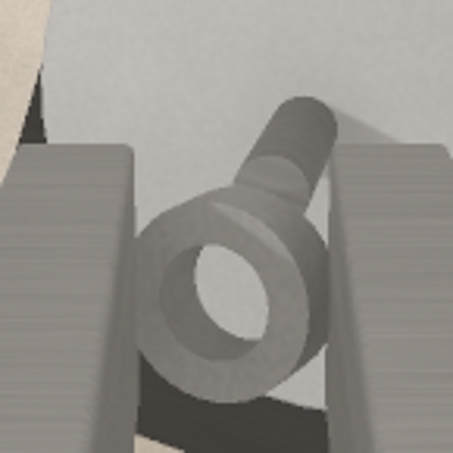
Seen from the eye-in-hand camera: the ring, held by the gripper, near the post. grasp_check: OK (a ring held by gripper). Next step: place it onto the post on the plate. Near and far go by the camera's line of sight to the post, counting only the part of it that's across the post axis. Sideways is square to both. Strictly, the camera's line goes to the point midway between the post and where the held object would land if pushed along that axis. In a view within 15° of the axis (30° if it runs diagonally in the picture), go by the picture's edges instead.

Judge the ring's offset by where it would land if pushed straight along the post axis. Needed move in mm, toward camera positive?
4 mm

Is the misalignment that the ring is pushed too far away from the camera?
Yes

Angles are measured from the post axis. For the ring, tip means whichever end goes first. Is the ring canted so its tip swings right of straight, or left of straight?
Right

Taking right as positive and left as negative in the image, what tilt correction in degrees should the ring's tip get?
-16°
